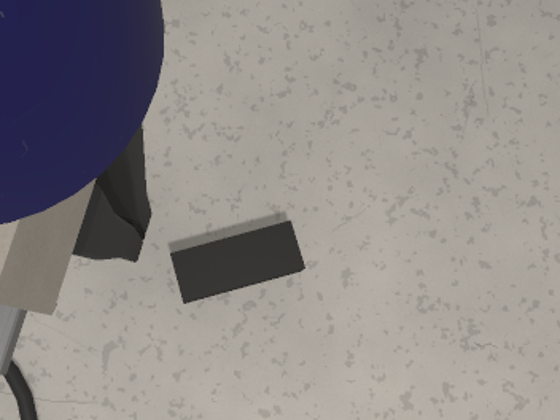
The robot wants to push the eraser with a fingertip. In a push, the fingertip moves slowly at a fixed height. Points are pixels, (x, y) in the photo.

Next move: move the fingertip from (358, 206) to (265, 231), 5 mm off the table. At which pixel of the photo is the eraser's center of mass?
(236, 262)

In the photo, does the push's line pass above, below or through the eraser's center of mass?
Above it

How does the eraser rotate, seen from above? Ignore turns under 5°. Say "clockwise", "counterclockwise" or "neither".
counterclockwise
